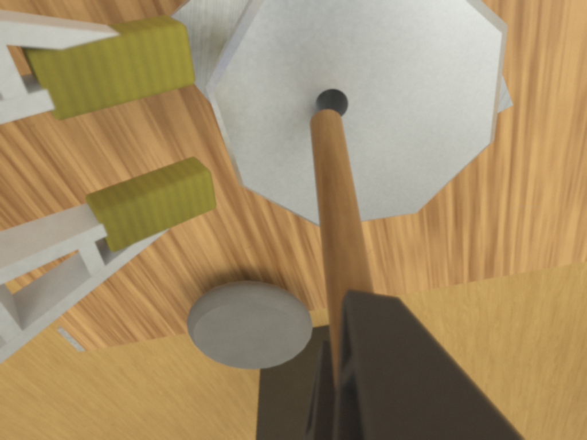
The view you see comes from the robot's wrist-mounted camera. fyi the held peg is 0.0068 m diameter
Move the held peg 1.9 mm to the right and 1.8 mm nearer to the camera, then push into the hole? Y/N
No. Tilt the held peg's back end 10° nearer to the camera, pivoting on its tip. Then make that move, and push it straight in.
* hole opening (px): [331, 104]
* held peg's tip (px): [325, 123]
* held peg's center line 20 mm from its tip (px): [335, 190]
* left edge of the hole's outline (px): [315, 108]
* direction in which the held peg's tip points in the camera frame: [-0.03, -0.75, 0.66]
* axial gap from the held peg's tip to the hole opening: 4.4 mm
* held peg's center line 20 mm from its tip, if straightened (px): [334, 174]
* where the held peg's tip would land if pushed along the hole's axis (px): [324, 114]
